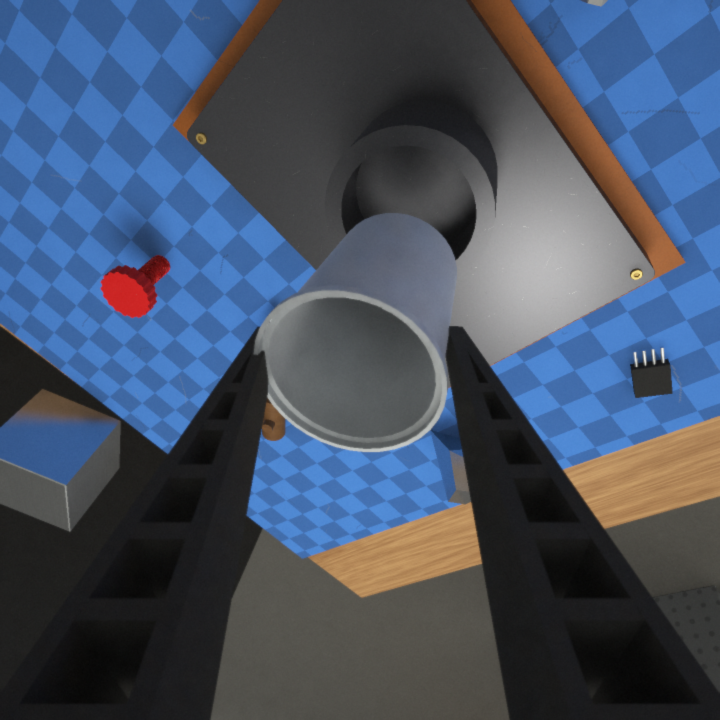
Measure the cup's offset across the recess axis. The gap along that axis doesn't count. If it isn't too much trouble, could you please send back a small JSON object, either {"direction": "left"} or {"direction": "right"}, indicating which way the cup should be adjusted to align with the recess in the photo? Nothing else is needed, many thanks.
{"direction": "left"}

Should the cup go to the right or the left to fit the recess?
It should go to the left.

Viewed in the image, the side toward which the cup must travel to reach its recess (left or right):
Left

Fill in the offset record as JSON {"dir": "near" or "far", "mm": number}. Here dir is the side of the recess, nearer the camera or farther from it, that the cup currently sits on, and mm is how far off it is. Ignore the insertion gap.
{"dir": "far", "mm": 7}

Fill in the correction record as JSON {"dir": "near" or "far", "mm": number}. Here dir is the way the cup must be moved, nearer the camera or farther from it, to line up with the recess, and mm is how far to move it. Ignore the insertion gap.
{"dir": "near", "mm": 7}

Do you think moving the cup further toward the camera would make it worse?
No

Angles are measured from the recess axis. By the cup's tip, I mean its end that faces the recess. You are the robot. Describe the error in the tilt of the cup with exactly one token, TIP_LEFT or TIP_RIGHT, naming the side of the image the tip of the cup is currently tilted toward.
TIP_RIGHT

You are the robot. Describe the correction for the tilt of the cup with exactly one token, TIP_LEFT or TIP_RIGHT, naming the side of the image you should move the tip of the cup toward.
TIP_LEFT

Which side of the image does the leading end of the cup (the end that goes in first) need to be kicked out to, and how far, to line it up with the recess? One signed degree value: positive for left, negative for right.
2°
